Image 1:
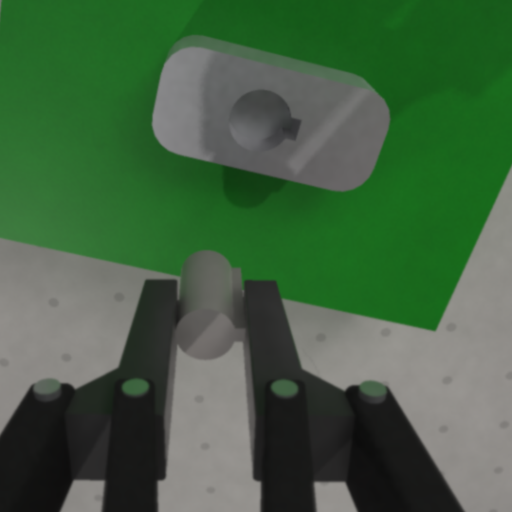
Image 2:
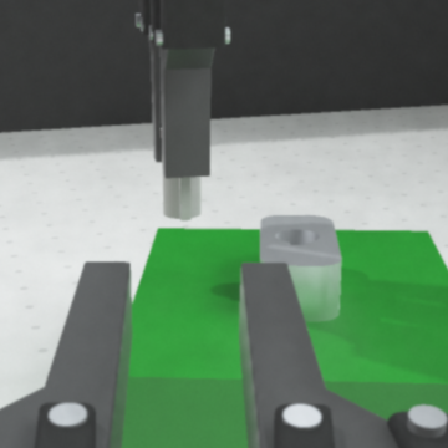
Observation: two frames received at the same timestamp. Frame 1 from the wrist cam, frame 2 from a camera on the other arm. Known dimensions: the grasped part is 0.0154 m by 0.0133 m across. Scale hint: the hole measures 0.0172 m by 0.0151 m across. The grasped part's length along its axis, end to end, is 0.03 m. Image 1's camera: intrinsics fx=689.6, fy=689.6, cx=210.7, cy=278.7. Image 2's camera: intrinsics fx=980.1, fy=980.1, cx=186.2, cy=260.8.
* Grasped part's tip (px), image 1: (206, 273)
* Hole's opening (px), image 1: (260, 121)
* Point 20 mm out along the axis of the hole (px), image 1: (265, 145)
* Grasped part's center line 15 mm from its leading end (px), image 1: (206, 302)
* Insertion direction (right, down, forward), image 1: [0.00, -0.46, 0.89]
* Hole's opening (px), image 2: (297, 236)
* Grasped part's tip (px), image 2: (182, 213)
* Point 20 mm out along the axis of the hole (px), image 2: (299, 179)
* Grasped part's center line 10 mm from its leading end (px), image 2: (181, 185)
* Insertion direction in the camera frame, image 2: [0.01, 0.94, 0.33]
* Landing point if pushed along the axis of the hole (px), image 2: (182, 231)
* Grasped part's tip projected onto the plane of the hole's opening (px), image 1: (206, 262)

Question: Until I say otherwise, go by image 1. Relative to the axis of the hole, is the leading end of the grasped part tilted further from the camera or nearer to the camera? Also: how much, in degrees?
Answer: 0 degrees

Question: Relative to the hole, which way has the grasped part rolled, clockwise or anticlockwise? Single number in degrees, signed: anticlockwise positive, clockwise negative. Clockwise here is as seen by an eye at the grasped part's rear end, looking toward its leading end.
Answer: +13

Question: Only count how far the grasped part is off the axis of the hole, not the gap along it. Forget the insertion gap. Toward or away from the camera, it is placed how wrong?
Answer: Too far away from the camera

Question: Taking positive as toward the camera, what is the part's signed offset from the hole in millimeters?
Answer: -37 mm
